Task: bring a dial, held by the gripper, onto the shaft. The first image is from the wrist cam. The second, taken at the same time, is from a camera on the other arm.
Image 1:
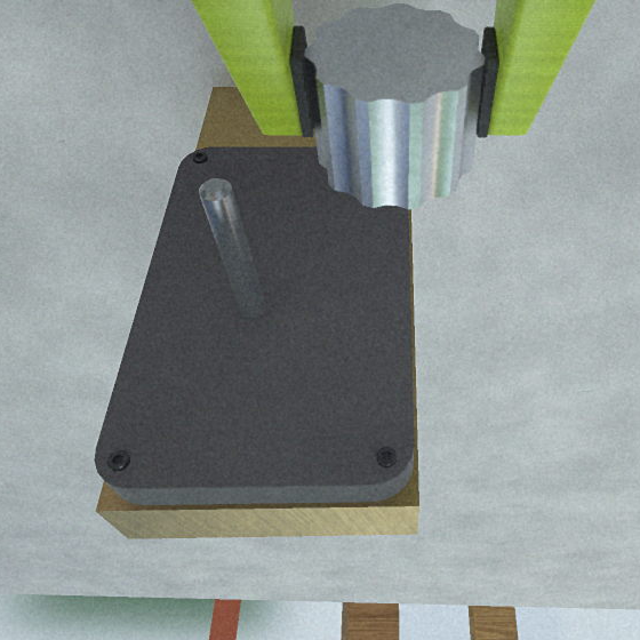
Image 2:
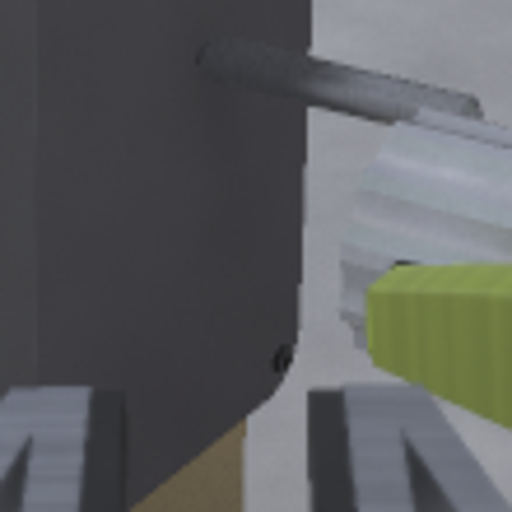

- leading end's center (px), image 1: (396, 155)
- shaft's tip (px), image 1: (213, 185)
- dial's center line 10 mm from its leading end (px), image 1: (395, 105)
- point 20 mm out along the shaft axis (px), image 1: (182, 85)
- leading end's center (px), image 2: (399, 230)
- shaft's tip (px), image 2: (475, 122)
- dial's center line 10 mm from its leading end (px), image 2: (485, 254)
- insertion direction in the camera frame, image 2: [-0.84, -0.22, 0.49]
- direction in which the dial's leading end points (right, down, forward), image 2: [-0.84, -0.22, 0.49]
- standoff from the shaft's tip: 0.0073 m
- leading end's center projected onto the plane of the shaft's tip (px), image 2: (338, 213)
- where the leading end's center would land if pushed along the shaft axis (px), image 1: (396, 188)

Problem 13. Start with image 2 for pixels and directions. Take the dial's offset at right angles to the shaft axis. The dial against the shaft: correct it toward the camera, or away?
away

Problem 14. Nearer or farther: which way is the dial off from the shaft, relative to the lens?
Nearer

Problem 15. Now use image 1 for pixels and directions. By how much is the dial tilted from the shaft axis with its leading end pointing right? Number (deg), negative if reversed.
0

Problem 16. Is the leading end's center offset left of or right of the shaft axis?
right

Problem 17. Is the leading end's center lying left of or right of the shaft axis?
right
